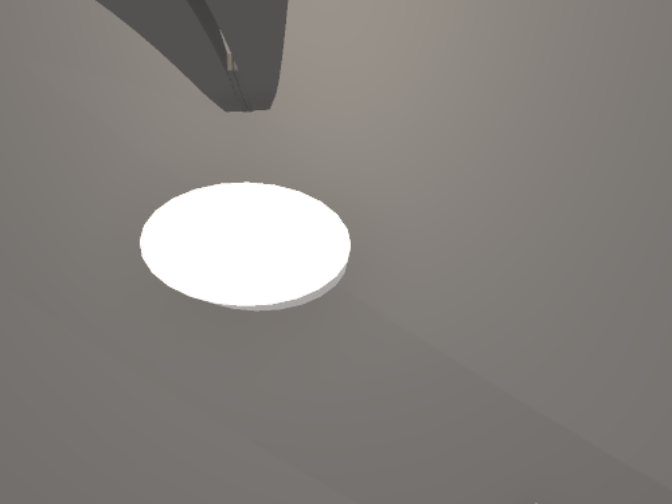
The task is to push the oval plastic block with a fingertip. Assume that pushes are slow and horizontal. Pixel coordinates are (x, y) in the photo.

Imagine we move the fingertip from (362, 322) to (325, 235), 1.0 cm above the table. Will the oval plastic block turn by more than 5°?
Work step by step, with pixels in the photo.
In the photo, it goes mostly up.
The center of mass is at (251, 251). Projected to the push's height, it's at (254, 254).
The push's line passes right of the center of mass.
Pushing up, right of the center of mass, turns it counterclockwise.
Answer: Yes.
